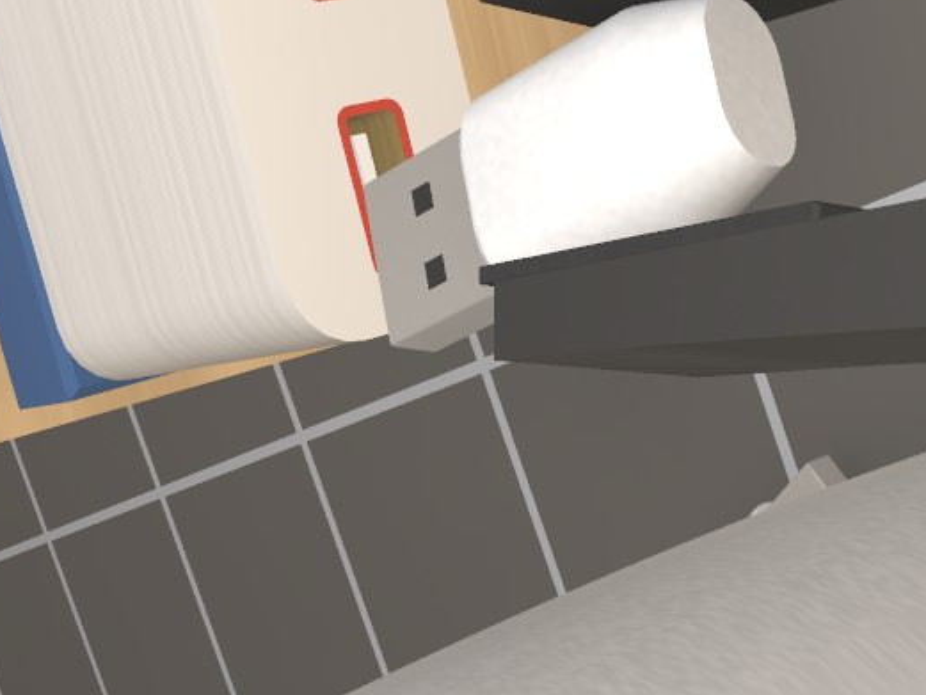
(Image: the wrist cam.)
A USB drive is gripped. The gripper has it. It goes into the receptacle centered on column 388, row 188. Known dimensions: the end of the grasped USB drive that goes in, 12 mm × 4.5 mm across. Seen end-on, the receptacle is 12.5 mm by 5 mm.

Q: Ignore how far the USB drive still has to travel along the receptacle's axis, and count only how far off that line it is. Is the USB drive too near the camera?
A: Yes
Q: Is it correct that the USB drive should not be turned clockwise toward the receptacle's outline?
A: Yes
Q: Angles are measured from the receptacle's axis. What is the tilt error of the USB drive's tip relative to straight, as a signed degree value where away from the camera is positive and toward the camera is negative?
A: -11°
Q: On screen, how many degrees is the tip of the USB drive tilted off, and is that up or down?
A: 12°, down
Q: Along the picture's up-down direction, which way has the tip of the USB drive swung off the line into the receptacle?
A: Downward
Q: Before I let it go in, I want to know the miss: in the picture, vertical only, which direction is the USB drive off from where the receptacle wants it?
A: Down
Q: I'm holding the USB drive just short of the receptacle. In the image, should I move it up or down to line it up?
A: up
